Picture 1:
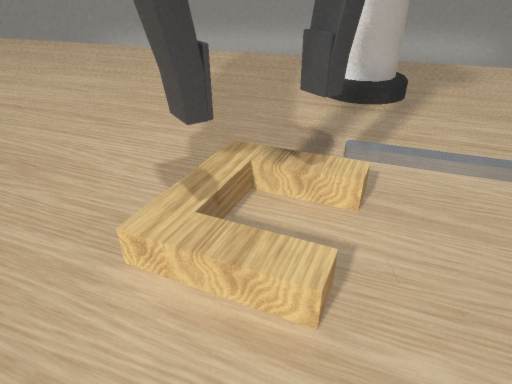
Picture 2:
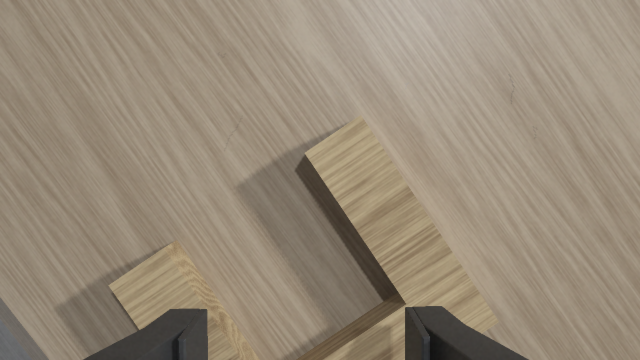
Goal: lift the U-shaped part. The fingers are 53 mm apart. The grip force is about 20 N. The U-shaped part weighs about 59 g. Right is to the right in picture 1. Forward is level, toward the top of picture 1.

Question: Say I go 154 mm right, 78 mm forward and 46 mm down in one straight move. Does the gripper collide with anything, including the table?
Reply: No.
